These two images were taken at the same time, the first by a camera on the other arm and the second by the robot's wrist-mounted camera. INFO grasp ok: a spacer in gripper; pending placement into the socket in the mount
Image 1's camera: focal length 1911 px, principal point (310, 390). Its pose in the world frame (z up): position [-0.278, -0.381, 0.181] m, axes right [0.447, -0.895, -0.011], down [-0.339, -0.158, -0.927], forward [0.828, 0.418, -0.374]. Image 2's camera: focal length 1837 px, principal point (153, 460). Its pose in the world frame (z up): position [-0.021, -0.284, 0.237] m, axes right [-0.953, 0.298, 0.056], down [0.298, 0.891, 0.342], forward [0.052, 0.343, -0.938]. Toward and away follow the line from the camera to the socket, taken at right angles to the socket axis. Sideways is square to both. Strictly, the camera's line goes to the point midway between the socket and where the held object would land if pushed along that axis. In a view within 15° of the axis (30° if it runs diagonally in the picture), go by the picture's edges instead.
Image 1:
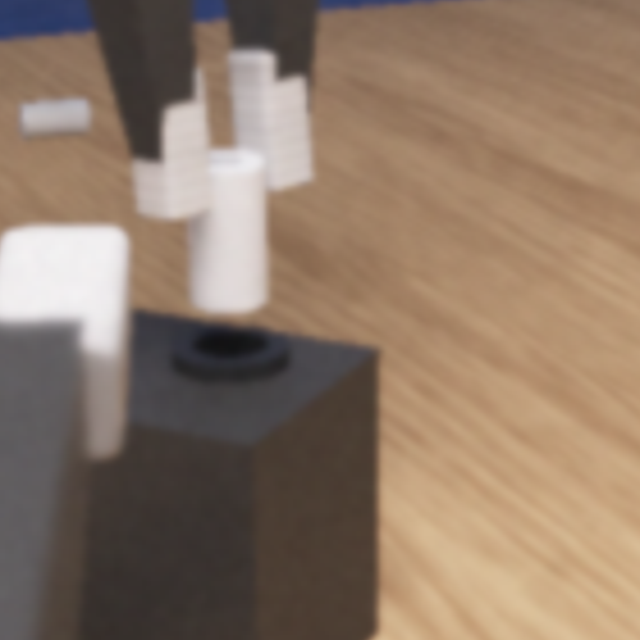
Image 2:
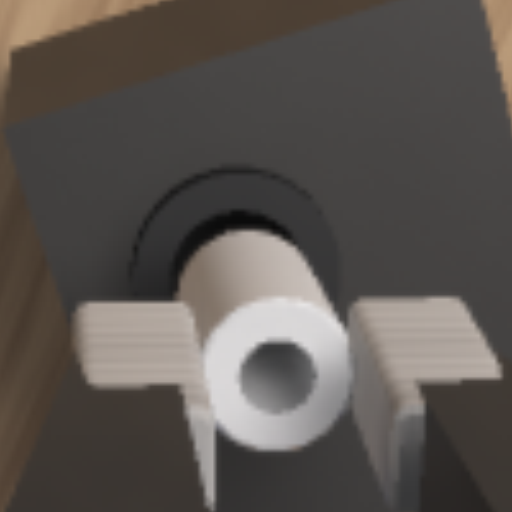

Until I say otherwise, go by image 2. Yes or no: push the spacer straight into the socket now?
Yes. It's lined up and straight, so push it straight in.
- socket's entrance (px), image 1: (230, 344)
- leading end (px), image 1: (229, 299)
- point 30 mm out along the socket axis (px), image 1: (225, 166)
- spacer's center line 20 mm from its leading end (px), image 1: (225, 179)
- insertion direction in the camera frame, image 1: [0.01, 0.93, 0.37]
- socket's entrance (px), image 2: (237, 277)
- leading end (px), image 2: (246, 299)
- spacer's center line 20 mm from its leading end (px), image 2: (272, 365)
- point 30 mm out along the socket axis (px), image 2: (276, 373)
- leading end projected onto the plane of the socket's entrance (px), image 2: (237, 277)
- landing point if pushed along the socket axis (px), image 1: (230, 344)
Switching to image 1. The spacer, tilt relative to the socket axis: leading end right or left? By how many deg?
0 degrees
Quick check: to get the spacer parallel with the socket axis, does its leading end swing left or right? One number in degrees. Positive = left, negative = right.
0
